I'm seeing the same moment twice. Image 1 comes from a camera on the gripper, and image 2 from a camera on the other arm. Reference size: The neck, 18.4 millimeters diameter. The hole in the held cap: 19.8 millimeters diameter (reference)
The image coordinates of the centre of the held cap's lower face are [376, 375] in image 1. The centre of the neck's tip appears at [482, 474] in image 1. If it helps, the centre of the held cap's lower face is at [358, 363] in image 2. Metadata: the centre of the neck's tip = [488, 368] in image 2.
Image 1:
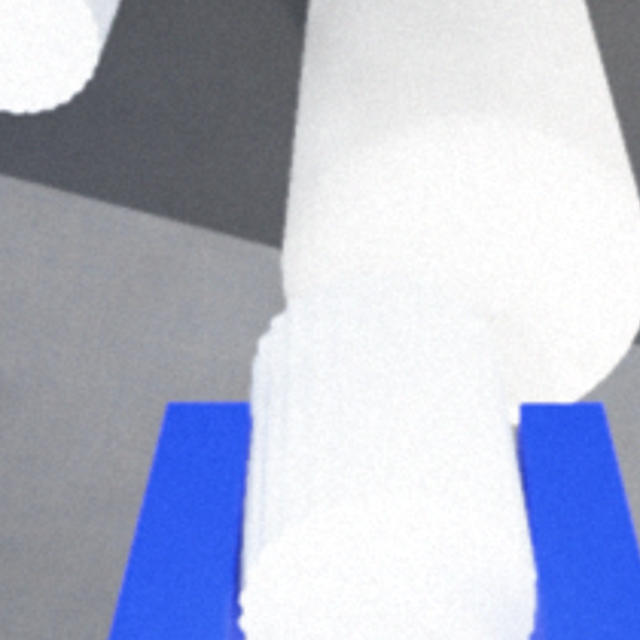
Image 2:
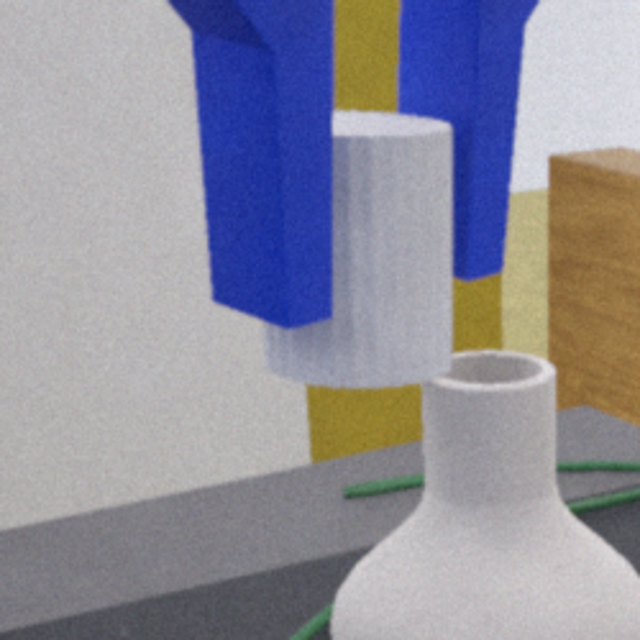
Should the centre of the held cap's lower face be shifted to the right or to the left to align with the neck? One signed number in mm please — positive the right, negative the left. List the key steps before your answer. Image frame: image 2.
Leading end at [358, 363], neck at [488, 368]
Gap along the axis ≈ 0.7 mm
Pushed straight on, it lands at [359, 368]
Its miss has a component of 129.2 px to the left
Scale that way ≈ 7.36 px/mm
Offset = 129.2 / 7.36 = 17.6 mm
Answer: 17.6

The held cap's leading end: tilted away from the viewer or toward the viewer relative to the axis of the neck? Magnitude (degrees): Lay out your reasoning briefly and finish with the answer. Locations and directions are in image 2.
If it were straight, the held cap would be seen about 74° from end-on
It's seen about 76° from end-on
Its rear end leans 76 - 74 = 2° away from the viewer, so its leading end points toward the viewer
Answer: toward, 2 degrees

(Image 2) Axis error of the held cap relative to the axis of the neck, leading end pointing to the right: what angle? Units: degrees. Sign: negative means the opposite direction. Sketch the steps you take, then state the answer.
Leading end at [358, 363]
30 mm back along its center line: [352, 134]
If it were straight, that would be at [345, 135]
The difference has a component of 6.5 px to the right
At about 7.87 px/mm, that's 6.5 / 7.87 = 0.8 mm
Its rear end leans asin(0.8 / 30) = 2° that way, so its leading end points to the left
Answer: -2
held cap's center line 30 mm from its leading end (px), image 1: [389, 599]
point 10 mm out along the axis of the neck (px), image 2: [486, 296]
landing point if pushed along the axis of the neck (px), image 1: [376, 371]
